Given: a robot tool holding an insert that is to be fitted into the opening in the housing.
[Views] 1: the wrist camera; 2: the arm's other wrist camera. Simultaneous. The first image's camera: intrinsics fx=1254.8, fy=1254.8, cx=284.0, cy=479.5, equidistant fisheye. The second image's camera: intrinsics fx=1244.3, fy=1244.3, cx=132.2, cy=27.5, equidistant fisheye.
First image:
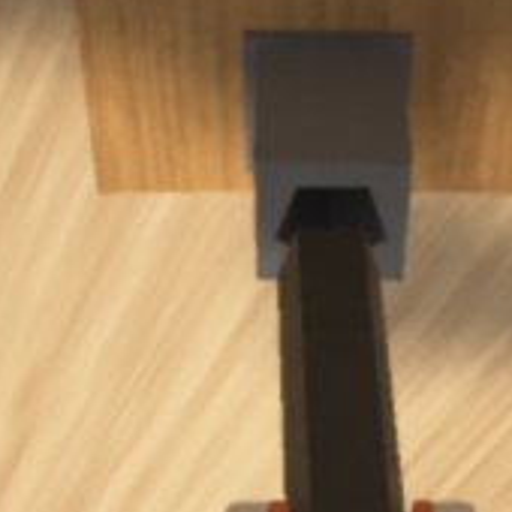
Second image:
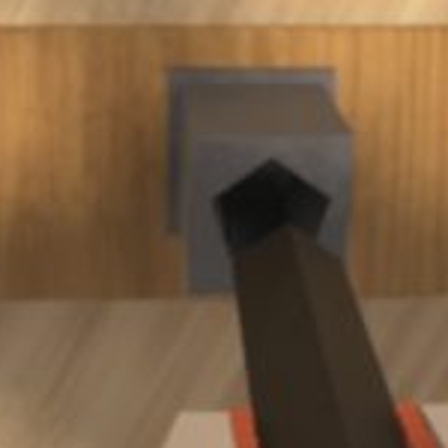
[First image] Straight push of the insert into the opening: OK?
No. Shift the insert 3 mm further from the camera. Then guide it straight in.
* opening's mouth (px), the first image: [331, 224]
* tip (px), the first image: [328, 262]
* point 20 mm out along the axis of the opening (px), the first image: [336, 331]
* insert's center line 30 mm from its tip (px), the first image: [342, 451]
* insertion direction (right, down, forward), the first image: [0.00, -0.79, 0.61]
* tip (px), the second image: [285, 276]
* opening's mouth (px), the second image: [270, 217]
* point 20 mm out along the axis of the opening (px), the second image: [289, 279]
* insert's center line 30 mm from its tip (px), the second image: [313, 394]
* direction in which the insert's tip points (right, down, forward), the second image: [0.03, -0.18, 0.98]
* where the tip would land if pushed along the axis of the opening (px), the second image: [275, 242]
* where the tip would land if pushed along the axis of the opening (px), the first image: [326, 205]
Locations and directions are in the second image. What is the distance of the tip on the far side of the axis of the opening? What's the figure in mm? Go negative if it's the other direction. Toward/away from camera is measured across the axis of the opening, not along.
3
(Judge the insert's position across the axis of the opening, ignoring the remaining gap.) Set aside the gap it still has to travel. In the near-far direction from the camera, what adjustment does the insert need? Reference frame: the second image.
Move it nearer the camera.
